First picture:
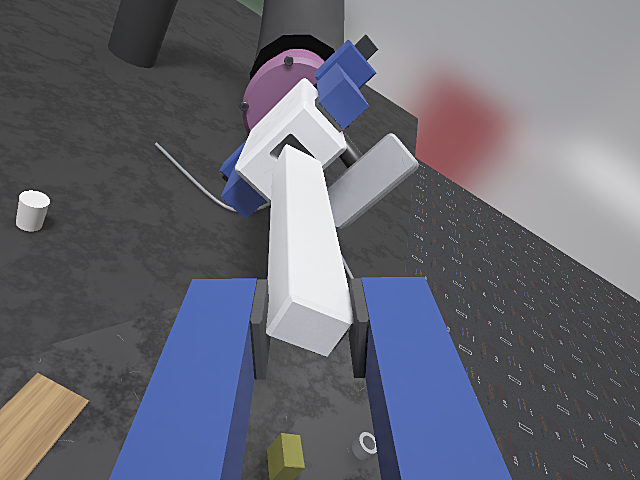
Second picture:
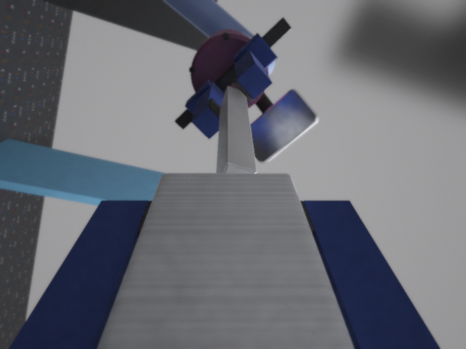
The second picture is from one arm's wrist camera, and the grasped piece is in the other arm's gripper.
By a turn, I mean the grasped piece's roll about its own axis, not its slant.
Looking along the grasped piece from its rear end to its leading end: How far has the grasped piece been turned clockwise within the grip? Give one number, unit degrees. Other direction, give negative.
29
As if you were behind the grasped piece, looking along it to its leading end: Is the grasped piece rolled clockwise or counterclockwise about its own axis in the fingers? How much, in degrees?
Clockwise, 29 degrees
